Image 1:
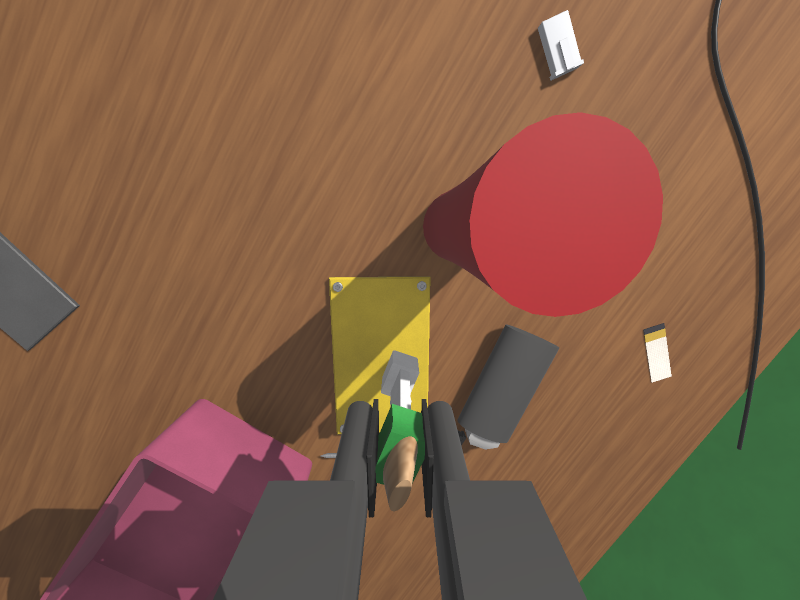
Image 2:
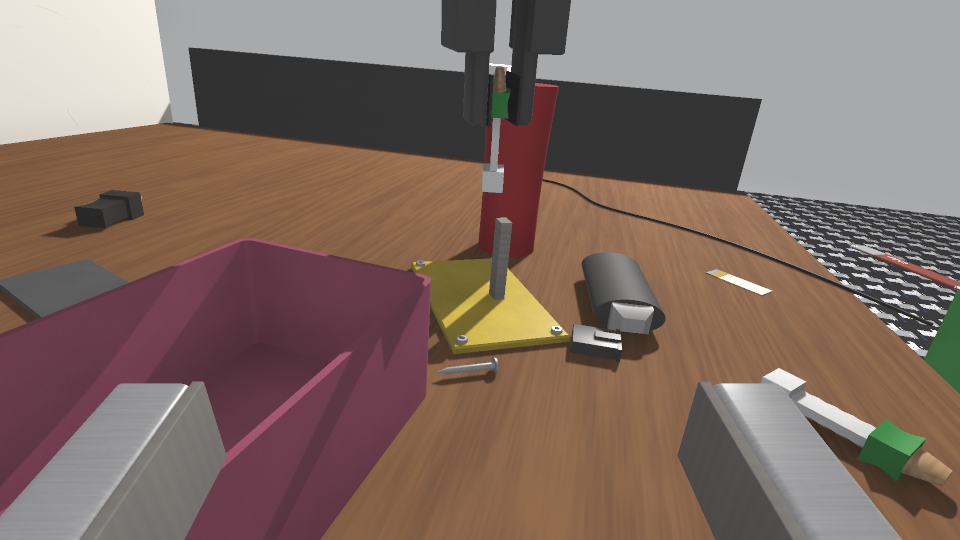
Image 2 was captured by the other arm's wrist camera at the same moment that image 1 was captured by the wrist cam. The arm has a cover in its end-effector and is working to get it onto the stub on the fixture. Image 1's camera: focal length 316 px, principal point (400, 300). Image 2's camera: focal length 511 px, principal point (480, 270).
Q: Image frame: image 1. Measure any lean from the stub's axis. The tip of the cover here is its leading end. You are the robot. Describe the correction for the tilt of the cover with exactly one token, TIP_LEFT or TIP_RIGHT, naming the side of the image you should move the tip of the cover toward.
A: TIP_LEFT
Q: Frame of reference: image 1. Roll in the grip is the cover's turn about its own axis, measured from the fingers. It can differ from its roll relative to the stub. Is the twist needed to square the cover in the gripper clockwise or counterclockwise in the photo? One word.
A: counterclockwise
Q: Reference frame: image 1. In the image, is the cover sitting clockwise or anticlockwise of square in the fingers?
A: clockwise
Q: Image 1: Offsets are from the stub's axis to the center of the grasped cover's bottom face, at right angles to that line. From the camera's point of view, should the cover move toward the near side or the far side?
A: Toward the far side.
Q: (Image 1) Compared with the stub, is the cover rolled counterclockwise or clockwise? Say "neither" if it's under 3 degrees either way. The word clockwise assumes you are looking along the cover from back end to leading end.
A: clockwise
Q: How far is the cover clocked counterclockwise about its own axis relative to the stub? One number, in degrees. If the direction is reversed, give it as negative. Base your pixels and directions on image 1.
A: -20
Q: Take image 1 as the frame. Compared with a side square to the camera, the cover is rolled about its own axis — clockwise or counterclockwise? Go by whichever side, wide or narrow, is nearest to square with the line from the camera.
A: clockwise
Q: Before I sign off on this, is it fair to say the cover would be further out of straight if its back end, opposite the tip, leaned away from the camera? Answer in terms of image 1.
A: Yes
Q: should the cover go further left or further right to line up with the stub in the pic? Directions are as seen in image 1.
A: further left
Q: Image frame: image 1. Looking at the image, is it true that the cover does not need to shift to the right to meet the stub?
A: Yes
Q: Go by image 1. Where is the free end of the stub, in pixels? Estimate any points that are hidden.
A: (397, 403)
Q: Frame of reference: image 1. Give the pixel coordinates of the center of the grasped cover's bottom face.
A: (399, 368)
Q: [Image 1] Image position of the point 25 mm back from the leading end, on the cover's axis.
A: (399, 400)
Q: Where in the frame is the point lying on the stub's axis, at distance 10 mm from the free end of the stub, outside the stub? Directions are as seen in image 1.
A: (398, 414)
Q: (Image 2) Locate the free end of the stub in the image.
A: (504, 220)
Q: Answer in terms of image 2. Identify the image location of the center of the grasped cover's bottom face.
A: (492, 188)
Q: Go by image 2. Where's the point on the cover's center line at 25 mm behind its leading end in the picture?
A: (495, 146)
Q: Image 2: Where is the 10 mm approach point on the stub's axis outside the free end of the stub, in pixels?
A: (505, 202)
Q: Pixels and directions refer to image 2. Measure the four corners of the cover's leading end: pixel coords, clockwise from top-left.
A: (482, 183), (502, 184), (502, 193), (481, 191)
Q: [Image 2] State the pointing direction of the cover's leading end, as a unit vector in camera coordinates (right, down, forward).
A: [-0.05, 0.88, 0.47]
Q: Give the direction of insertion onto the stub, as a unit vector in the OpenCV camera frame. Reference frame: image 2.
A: [-0.08, 0.92, 0.39]
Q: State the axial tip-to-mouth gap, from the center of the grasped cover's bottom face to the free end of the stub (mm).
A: 11.7
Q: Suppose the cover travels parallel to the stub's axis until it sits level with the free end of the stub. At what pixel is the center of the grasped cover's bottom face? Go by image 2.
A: (490, 207)
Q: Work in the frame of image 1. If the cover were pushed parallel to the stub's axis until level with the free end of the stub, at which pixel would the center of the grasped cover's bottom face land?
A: (398, 357)
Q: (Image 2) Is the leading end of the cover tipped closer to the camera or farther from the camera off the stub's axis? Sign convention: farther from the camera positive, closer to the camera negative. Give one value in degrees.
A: 5
